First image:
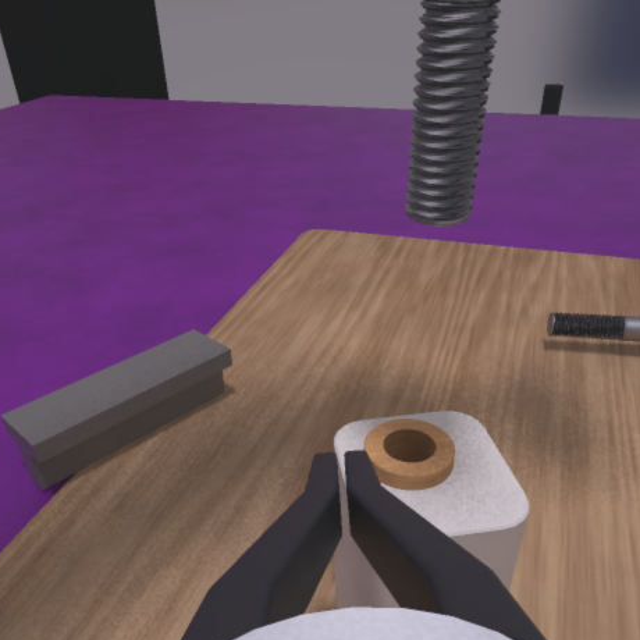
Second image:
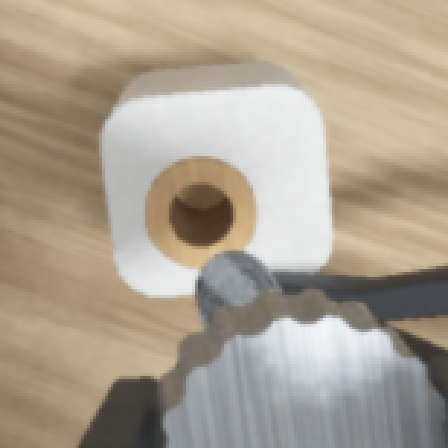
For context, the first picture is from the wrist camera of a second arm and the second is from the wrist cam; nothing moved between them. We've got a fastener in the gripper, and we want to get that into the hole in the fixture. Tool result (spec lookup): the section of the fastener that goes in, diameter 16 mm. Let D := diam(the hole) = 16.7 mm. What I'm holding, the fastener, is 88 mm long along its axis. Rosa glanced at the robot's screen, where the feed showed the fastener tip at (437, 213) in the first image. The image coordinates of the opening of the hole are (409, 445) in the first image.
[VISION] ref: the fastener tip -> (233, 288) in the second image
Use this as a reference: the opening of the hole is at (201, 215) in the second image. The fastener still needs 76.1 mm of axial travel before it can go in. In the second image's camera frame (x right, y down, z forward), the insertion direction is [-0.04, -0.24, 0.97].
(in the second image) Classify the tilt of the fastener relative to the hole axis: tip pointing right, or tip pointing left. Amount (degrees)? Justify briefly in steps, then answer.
Tip at (233, 288)
50 mm back along its center line: (267, 367)
If it were straight, that would be at (240, 367)
The difference has a component of 26.3 px right
At about 6.37 px/mm, that's 26.3 / 6.37 = 4.1 mm
Its tail end leans asin(4.1 / 50) = 5° that way, so its tip points left
So: 5° left
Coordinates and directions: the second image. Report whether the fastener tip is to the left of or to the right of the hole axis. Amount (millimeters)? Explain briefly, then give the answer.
Tip at (233, 288), hole at (201, 215)
Gap along the axis ≈ 76.1 mm
Pushed straight in, it lands at (226, 213)
Its miss has a component of 25.4 px right
Scale that way ≈ 3.95 px/mm
Offset = 25.4 / 3.95 = 6.4 mm
So: 6.4 mm right
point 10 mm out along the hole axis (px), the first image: (411, 420)
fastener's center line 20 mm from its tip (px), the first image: (447, 124)
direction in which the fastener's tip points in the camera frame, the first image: [0.01, 0.76, 0.65]
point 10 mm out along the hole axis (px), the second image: (201, 223)
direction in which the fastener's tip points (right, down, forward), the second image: [-0.12, -0.24, 0.96]
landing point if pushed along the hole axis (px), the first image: (415, 458)
